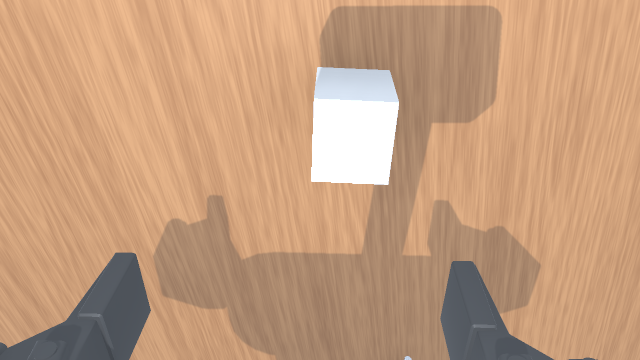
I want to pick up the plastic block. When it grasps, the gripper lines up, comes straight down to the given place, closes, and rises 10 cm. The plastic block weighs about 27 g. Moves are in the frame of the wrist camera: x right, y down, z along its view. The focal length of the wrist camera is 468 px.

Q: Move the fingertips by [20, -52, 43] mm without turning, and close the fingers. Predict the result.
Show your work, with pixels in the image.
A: Open fingertips: [239, 120] and [467, 124]
Their height above the table: 17 mm
Way in: clear.
The fingers overlap it by 16 mm from their tips.
Width at the pads: 28 mm
Once gripped, the pads press on it head-on.
Weight: about 27 g
Center of mass: [351, 124], 1 mm horizontally from the middle of where it's gripped
The pads can hold that.
Answer: It's held firmly, and lifts cleanly.

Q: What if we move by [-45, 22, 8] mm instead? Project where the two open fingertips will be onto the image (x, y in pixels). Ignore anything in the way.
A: [4, 348] and [286, 356]

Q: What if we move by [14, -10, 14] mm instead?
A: [204, 242] and [476, 249]

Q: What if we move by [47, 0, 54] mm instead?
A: [311, 253] and [526, 258]
